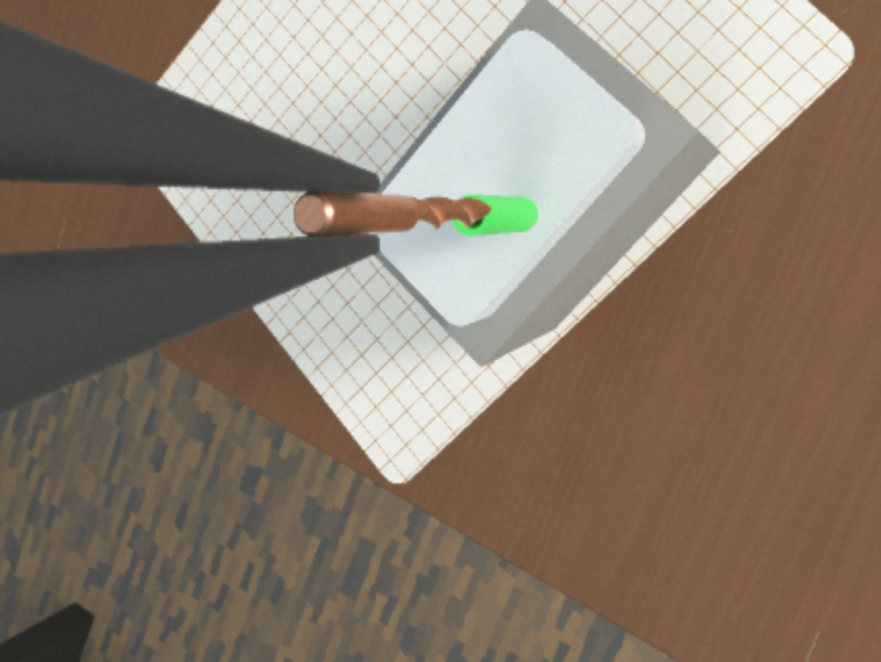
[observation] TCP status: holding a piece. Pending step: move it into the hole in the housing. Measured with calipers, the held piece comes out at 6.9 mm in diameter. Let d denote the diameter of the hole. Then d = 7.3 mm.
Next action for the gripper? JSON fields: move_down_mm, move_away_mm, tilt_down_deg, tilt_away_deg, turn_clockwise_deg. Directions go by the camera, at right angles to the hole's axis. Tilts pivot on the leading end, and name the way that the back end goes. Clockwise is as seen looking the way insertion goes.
{"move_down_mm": 0.6, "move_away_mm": 13.8, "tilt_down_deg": 0, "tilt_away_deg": 0, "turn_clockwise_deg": 0}
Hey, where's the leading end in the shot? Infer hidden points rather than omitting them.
(478, 212)
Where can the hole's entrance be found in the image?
(470, 215)
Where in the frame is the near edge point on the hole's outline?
(483, 215)
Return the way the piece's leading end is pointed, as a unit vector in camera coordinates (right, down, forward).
[0.35, -0.01, 0.94]
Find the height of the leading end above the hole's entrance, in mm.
30.8
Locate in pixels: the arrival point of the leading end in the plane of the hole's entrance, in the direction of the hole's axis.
(518, 212)
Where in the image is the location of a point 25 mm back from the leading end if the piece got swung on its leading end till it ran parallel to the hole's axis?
(434, 213)
